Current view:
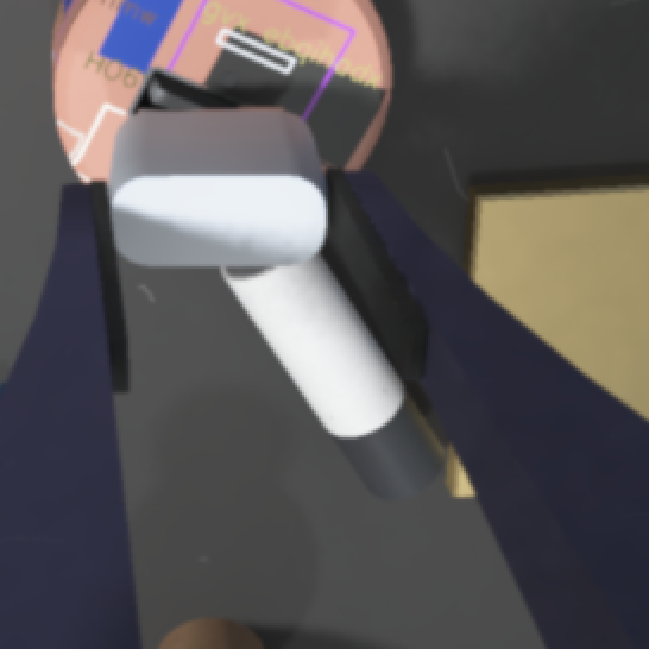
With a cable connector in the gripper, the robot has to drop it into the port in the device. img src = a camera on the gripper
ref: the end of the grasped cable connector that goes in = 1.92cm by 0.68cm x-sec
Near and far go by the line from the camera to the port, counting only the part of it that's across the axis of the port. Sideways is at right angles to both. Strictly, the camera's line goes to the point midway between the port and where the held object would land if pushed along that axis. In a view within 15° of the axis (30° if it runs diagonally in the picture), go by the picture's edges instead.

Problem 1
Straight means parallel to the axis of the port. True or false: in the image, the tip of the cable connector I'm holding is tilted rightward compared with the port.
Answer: True

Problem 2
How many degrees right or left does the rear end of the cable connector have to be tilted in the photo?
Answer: 5° right.

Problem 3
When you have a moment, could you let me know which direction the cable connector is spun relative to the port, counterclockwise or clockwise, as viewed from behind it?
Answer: Counterclockwise

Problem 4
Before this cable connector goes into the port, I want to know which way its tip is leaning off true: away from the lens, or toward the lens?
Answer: Away from the lens

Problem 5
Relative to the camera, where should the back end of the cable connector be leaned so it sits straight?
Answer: Away from the camera

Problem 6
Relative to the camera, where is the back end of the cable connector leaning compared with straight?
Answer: Toward the camera
